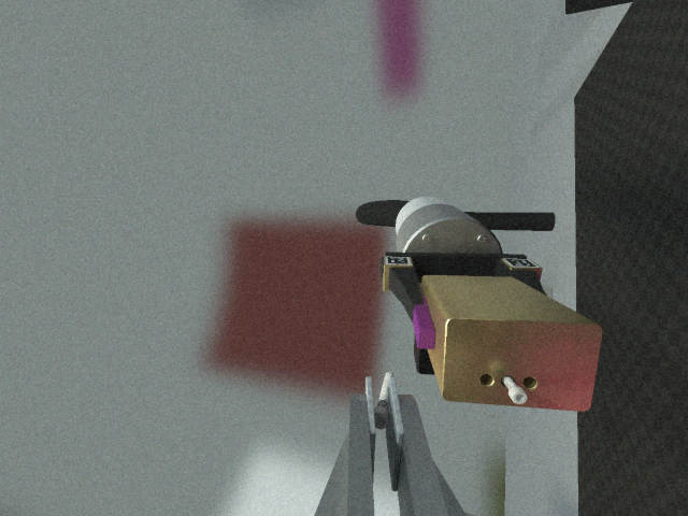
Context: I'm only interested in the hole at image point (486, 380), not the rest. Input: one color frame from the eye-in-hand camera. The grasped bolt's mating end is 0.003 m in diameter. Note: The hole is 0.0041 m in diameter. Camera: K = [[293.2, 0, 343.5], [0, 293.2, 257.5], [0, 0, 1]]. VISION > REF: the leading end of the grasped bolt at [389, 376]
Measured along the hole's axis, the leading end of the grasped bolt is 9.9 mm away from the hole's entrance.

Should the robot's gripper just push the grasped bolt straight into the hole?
Not yet. Swing the grasped bolt's back end 6 degrees right and 7 degrees to the far side, pivoting on its tip. Move the grasped bolt 29.4 mm right and 15.9 mm to the far side. Then push it straight in.
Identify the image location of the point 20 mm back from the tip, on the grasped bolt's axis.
[381, 414]
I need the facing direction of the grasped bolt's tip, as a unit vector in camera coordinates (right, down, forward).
[0.26, -0.10, 0.96]
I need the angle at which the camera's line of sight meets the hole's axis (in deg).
36 degrees
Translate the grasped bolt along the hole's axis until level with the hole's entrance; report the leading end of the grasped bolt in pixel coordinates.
[388, 360]
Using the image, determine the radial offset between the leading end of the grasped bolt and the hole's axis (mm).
33.4 mm
